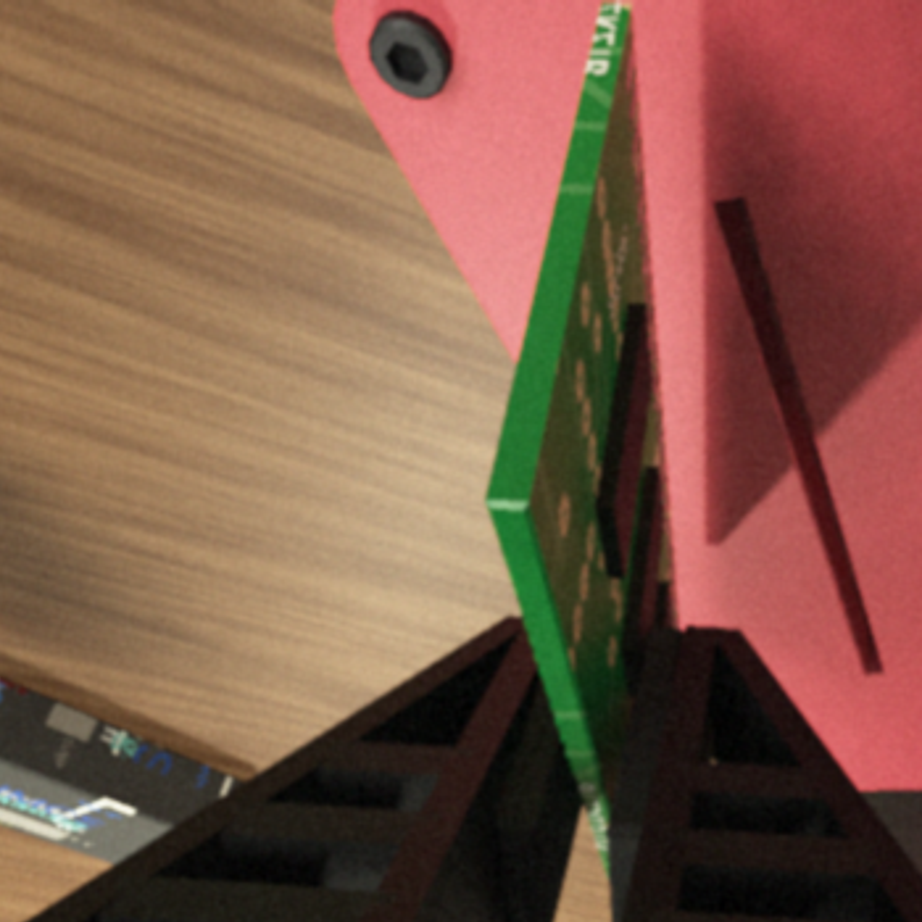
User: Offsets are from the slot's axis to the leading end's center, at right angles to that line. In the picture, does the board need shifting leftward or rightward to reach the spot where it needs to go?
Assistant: It needs shifting rightward.

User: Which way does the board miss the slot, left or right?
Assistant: left

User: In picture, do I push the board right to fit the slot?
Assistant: Yes

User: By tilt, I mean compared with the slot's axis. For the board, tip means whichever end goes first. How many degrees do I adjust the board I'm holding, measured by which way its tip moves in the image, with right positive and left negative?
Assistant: 2.8°

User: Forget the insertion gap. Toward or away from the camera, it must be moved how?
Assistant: Away from the camera

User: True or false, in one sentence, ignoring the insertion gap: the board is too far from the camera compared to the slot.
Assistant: False, it is not too far from the camera.

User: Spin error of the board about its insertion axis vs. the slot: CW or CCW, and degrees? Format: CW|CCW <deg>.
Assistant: CW 16.1

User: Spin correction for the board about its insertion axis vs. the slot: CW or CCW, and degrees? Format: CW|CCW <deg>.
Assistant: CCW 16.1
